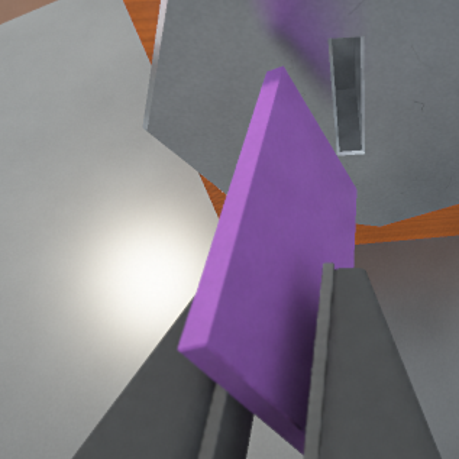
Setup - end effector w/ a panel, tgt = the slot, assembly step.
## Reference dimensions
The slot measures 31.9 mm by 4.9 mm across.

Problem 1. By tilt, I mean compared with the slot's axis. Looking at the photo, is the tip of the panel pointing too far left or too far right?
It's pointing too far right.
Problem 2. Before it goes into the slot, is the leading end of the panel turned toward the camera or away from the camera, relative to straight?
away
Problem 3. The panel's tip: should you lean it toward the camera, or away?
toward
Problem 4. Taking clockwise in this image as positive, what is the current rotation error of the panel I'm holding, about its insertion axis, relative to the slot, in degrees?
-22°
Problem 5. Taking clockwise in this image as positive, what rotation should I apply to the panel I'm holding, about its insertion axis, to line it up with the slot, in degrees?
+22°
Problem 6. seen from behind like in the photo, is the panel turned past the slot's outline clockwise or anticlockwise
anticlockwise
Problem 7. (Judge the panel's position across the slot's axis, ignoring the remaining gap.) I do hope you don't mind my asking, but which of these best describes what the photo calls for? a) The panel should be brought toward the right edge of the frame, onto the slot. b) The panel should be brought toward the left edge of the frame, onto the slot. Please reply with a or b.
a
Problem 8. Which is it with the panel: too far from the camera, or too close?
Too close to the camera, 1.0 mm.
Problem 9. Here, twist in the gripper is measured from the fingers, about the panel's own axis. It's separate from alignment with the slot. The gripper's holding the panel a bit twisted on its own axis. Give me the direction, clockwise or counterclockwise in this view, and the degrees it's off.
Counterclockwise, 22°
